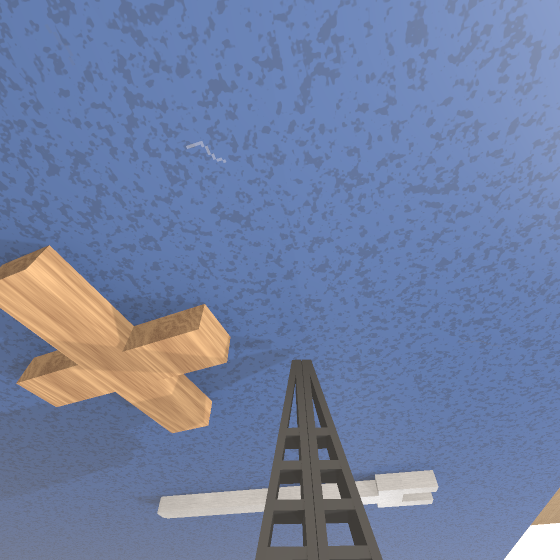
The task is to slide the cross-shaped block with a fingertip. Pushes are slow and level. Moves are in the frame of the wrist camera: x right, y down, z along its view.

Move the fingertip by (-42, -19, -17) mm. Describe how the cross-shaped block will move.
It slides, and turns counterclockwise by about 15° (seen from above).

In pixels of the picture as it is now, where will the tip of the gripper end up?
(181, 321)

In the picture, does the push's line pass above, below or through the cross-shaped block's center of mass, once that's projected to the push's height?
Above it

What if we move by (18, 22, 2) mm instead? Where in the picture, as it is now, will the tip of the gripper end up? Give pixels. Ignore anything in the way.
(345, 416)

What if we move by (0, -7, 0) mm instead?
(301, 346)
